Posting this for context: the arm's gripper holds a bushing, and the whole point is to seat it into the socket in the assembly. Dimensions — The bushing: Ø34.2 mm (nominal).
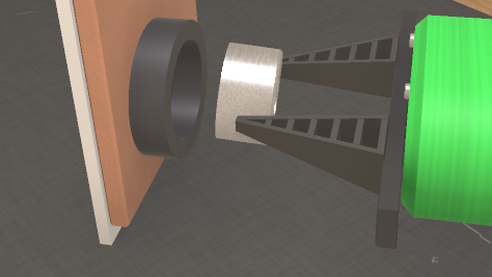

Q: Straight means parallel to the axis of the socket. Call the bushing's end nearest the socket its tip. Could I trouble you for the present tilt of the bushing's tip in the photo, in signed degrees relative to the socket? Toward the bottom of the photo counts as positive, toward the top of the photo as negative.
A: -3°

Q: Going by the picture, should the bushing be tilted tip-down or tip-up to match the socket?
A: tip-down

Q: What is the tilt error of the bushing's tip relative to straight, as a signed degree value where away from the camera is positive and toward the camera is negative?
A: -9°

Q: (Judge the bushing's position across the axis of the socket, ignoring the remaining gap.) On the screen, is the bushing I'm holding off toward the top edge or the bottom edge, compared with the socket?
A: top

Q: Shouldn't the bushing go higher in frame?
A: No
